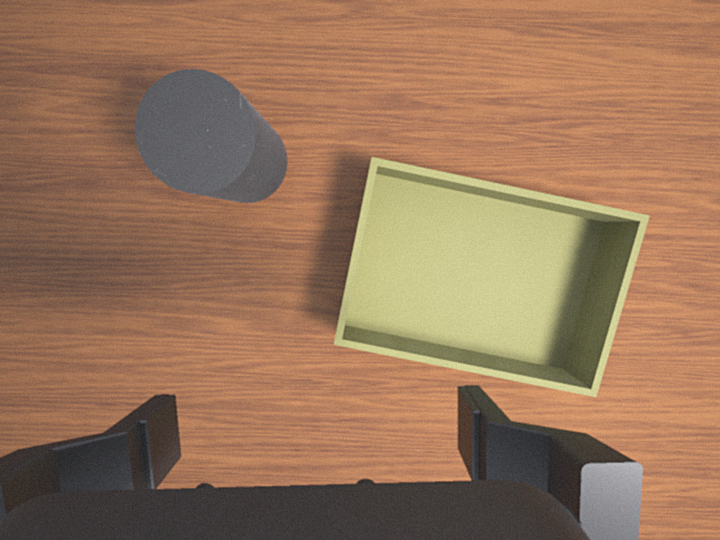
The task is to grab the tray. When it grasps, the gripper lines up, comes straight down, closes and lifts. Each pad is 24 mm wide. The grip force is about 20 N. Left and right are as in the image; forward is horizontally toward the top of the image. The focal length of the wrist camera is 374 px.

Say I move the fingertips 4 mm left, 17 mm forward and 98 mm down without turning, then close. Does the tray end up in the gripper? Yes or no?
Yes

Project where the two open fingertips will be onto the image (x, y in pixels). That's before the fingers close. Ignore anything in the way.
[248, 313] and [410, 308]

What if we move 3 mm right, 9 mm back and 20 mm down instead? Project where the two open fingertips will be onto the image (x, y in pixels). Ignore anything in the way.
[211, 419] and [451, 412]

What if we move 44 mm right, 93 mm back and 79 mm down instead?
[324, 502] and [492, 497]
